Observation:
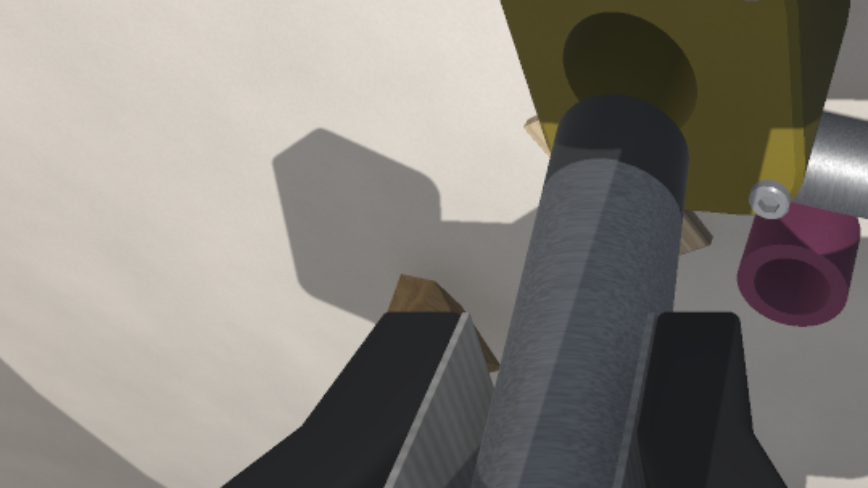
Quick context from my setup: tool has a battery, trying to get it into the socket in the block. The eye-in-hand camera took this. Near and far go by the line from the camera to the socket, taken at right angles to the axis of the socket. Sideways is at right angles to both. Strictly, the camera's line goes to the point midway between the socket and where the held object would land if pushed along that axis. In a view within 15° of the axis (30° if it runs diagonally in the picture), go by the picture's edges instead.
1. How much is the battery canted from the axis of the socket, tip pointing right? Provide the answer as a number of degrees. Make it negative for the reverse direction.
-9
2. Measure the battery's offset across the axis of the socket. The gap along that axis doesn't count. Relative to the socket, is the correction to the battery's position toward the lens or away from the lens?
Toward the lens
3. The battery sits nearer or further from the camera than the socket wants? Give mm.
Further, 1.5 mm.
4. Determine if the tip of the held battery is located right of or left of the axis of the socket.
right
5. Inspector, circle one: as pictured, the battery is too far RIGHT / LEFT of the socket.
Right
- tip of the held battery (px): x=623, y=151
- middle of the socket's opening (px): x=630, y=78
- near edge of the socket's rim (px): x=655, y=25
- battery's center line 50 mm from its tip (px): x=572, y=449
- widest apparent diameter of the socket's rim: 147 px
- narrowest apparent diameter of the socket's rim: 110 px
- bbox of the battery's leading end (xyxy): [556, 92, 689, 202]
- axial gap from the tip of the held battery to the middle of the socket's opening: 12.1 mm
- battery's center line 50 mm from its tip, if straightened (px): x=488, y=441
